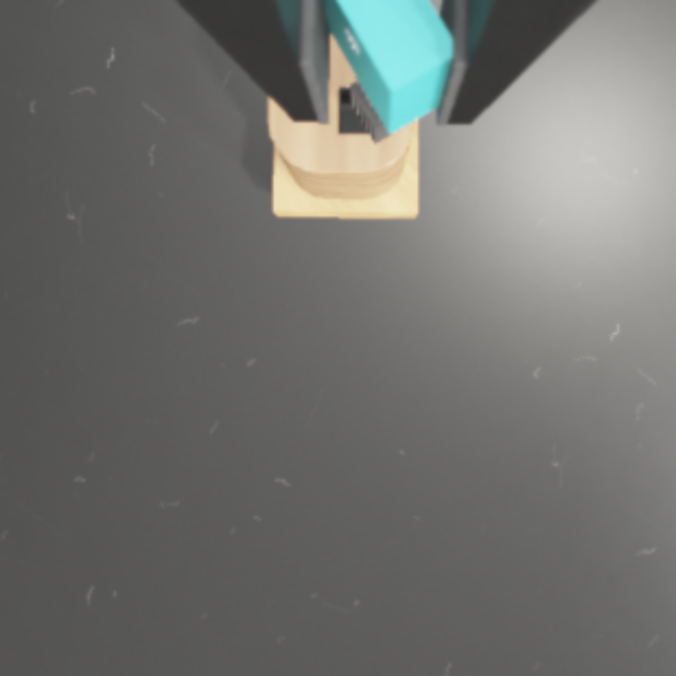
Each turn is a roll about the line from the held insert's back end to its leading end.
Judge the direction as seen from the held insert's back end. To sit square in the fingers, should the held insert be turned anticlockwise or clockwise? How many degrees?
Clockwise, 31°
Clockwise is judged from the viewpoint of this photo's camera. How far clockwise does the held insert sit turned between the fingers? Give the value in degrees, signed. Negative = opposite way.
-31
